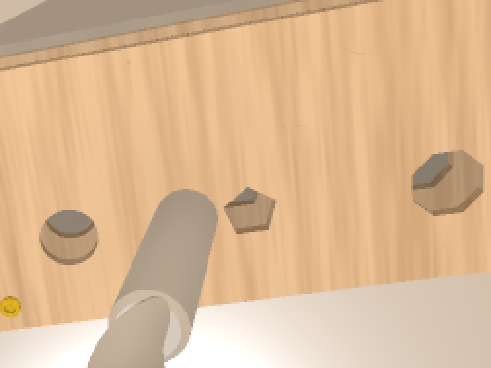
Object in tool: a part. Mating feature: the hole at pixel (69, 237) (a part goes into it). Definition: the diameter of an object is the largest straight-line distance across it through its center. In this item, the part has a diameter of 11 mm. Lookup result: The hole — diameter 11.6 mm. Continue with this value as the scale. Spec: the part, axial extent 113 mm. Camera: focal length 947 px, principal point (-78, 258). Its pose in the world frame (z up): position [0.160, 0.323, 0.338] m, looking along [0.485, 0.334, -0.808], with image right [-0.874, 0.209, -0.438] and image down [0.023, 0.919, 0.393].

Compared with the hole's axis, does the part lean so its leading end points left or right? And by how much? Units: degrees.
right, 11 degrees

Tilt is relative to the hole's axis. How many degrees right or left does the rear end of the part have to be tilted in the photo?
11° right.
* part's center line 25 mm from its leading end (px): (170, 264)
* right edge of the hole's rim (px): (98, 234)

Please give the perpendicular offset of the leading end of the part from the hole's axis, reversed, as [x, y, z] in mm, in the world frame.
[21.2, 4.6, 6.6]

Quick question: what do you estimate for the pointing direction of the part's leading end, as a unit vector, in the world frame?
[0.11, 0.05, -0.99]

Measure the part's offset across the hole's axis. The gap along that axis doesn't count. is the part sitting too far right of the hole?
yes
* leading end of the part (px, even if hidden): (186, 216)

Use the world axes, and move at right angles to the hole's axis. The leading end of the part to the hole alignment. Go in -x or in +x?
+x
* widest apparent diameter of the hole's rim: 59 px
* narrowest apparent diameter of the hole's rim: 54 px
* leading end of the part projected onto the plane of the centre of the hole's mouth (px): (181, 198)

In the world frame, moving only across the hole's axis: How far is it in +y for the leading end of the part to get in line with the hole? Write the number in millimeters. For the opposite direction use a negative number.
+4.6
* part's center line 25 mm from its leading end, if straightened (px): (202, 268)

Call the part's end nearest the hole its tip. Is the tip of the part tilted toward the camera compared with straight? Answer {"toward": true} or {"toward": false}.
{"toward": false}

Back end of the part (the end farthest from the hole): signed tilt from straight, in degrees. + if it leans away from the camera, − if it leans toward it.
-3°

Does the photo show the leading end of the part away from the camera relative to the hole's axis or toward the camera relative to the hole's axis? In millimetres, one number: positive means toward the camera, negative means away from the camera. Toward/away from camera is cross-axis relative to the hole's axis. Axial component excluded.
+5.4
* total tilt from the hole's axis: 11 degrees
